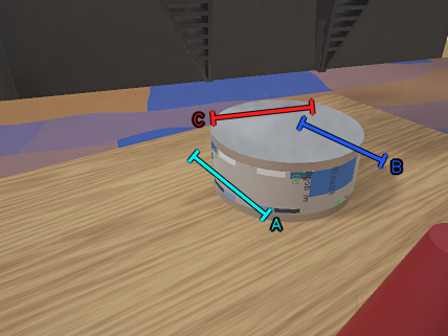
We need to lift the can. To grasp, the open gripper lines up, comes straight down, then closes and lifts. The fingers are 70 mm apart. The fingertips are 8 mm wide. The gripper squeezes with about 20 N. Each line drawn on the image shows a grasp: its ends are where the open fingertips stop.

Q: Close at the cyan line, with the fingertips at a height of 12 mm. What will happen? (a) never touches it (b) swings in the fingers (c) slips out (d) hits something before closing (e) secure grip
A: c
